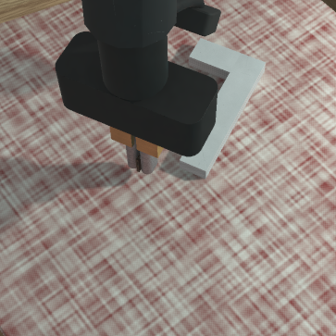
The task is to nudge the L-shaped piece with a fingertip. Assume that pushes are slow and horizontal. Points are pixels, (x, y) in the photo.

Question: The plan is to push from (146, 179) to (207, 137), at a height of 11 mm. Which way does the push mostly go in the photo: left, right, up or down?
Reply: right

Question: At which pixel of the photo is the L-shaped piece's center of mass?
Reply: (221, 99)

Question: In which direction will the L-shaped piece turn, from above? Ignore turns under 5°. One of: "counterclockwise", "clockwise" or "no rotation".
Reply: counterclockwise
